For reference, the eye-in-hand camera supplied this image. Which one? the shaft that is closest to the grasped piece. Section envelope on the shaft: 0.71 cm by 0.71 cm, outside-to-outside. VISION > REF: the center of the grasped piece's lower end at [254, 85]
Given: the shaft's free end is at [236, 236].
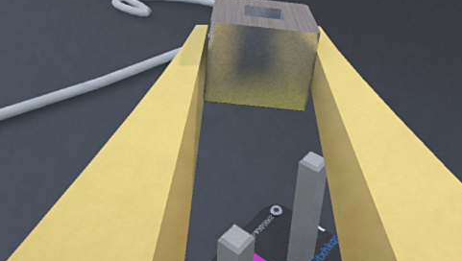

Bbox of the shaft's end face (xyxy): [222, 225, 250, 248]
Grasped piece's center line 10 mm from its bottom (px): [259, 44]
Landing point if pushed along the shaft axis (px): [244, 229]
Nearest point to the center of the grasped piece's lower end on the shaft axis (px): [244, 90]
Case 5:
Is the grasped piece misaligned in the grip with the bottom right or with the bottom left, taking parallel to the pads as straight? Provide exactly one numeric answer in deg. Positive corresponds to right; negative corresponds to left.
-6.1
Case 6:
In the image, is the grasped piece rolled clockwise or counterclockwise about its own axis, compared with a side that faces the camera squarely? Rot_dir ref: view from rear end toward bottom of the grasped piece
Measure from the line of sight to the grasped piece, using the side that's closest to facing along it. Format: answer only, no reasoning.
Counterclockwise
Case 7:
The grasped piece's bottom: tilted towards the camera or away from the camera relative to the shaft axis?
Towards
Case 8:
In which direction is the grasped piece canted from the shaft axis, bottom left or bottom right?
Left
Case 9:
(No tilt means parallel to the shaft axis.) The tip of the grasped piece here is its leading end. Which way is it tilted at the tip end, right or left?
left
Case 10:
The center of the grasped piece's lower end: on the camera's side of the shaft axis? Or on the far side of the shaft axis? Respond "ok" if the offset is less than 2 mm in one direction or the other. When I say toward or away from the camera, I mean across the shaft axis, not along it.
Far side
